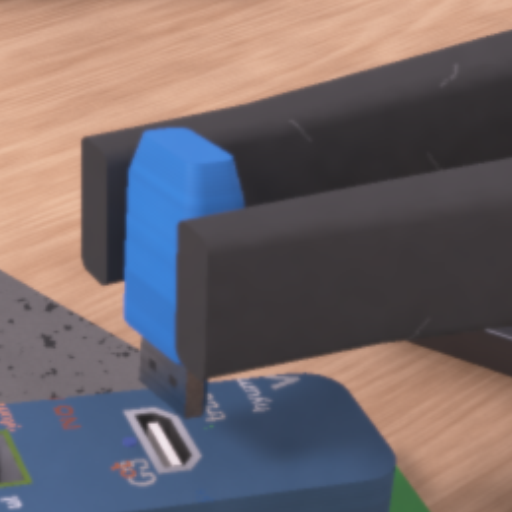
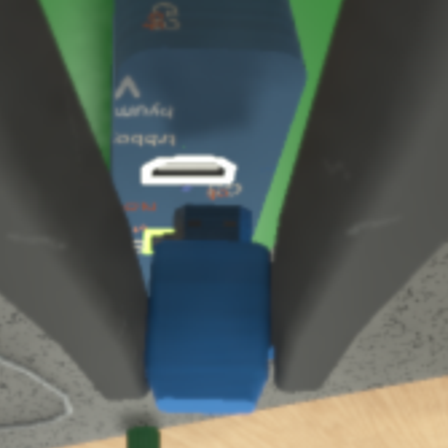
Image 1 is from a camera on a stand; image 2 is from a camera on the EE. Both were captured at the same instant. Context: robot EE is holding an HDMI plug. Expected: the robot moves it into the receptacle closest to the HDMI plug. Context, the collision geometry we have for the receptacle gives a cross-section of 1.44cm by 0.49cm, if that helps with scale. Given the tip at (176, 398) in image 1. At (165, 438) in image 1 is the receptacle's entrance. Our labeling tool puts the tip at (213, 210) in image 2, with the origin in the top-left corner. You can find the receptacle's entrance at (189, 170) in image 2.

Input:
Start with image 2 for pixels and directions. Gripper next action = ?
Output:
Tilt the HDMI plug's tail end 7 deg to the right, pivoting on its tip. Turn it 8 deg clockwise, as seen from its tail end. Move the HDMI plug 4 mm to the left and 1 mm toward the viewer. Then guide it straight in.
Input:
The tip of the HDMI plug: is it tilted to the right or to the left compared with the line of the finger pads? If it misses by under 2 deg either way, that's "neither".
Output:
right
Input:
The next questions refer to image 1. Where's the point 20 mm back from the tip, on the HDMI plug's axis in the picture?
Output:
(182, 264)
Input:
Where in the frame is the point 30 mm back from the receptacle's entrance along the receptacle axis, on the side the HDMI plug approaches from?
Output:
(182, 252)
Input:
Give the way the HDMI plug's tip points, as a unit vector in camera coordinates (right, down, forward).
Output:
[-0.07, 0.95, 0.30]
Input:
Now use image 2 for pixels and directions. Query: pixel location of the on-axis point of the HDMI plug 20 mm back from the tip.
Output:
(209, 309)
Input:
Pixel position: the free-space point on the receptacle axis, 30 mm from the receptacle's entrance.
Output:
(203, 315)
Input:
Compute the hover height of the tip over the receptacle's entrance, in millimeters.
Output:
9 mm
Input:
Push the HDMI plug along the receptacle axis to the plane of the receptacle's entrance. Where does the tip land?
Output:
(208, 171)
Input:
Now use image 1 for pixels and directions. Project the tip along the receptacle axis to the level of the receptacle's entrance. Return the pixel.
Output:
(170, 453)
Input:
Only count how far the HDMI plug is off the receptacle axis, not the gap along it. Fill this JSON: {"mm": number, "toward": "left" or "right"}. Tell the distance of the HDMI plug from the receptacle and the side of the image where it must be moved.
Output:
{"mm": 1, "toward": "left"}
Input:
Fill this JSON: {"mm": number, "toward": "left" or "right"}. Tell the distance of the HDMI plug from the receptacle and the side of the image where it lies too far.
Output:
{"mm": 1, "toward": "right"}
